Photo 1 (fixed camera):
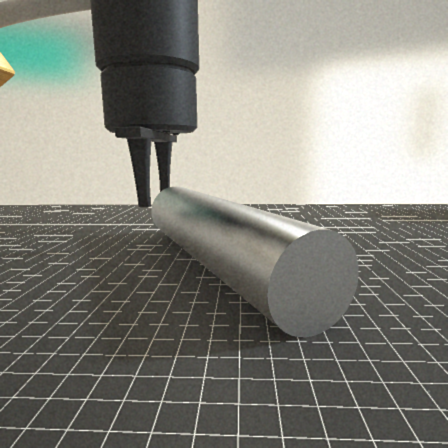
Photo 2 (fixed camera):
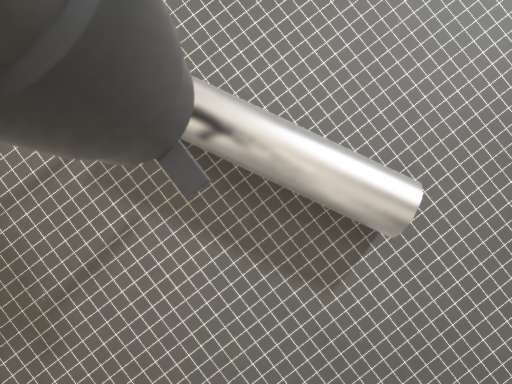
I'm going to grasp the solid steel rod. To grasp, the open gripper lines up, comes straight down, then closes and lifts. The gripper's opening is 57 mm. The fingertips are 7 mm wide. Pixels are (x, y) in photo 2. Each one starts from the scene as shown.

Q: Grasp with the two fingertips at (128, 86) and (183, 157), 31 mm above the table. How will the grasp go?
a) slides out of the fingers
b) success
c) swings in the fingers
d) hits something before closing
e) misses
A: a

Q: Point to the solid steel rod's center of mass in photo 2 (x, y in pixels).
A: (280, 151)

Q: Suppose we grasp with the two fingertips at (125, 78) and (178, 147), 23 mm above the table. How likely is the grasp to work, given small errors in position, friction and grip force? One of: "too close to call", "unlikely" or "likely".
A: unlikely
